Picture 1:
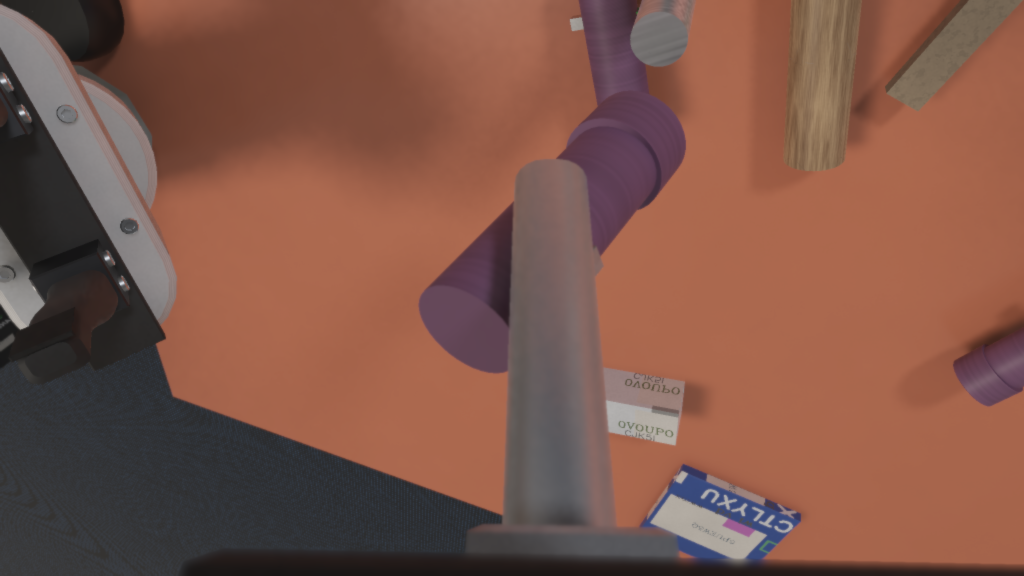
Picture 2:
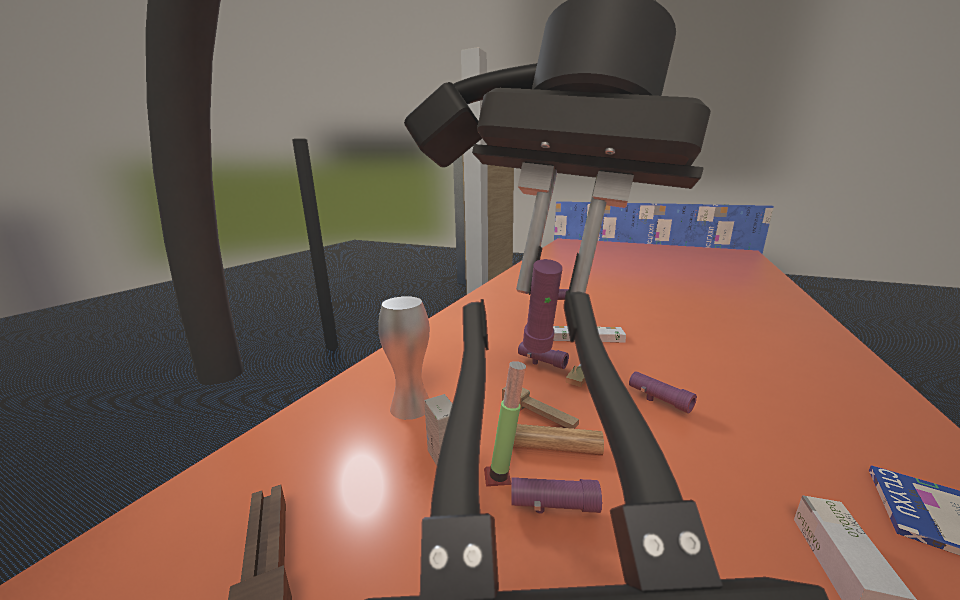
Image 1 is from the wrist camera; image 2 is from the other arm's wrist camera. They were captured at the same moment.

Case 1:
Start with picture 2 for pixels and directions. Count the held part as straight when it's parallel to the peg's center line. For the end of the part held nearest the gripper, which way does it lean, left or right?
left

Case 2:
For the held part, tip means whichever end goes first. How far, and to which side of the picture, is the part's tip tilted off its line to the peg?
3° to the right

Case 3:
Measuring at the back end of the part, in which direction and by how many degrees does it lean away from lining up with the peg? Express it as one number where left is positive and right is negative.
+3°

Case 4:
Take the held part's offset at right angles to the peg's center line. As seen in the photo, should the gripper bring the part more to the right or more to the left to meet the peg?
It should bring it more to the left.

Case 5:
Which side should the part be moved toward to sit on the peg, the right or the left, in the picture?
left

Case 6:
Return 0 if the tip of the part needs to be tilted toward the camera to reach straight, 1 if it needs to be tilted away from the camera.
0

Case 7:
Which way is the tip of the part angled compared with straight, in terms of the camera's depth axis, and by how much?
Away from the camera, 17°

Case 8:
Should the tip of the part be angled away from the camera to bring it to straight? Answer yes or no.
no

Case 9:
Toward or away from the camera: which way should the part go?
Away from the camera

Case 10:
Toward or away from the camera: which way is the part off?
Toward the camera
